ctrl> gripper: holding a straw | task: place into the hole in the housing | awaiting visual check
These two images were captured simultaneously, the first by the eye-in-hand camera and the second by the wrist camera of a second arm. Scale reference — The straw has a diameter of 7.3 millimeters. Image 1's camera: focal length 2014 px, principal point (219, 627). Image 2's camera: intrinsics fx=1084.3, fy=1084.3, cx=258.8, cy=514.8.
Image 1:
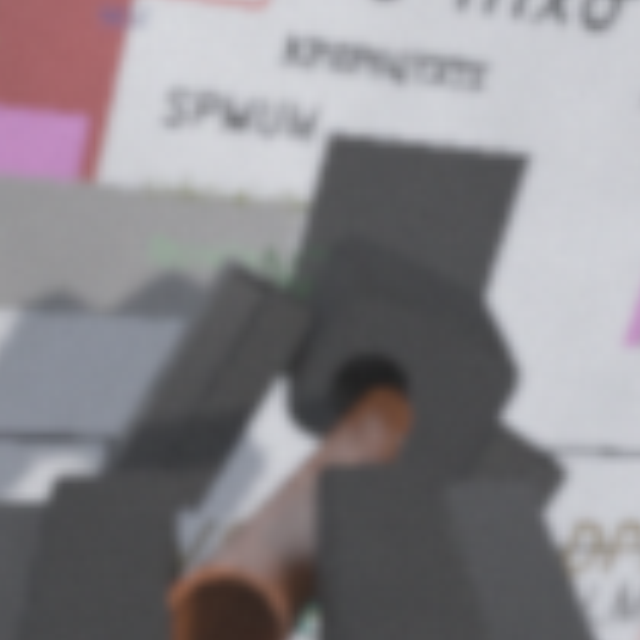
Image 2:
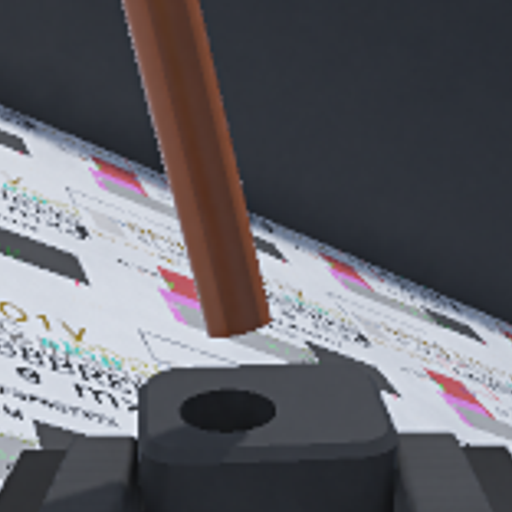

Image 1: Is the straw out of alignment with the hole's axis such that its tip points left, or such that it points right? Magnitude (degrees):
4 degrees right

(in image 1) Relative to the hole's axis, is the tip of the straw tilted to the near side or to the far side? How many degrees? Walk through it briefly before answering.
Tip at (383, 417)
50 mm back along its center line: (359, 450)
If it were straight, that would be at (413, 551)
The difference has a component of 105.0 px to the near side
At about 8.43 px/mm, that's 105.0 / 8.43 = 12.5 mm
Its back end leans asin(12.5 / 50) = 14° that way, so its tip points to the far side
Answer: 14 degrees to the far side
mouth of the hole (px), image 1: (369, 391)
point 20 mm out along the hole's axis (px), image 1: (379, 435)
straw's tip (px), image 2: (239, 327)
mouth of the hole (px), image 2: (227, 410)
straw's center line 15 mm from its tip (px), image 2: (205, 188)
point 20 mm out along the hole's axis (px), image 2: (224, 236)
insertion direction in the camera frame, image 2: [0.00, 0.85, 0.52]
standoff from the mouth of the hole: 10.0 mm
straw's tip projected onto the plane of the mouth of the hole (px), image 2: (240, 409)
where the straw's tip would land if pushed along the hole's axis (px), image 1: (379, 395)

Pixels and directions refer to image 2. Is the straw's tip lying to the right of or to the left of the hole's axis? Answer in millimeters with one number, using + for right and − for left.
1.4

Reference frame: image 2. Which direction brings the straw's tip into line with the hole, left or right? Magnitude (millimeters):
1.4 mm left

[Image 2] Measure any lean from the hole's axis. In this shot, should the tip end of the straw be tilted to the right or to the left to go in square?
It should be tilted to the left.

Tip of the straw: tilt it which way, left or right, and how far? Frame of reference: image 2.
13° to the left
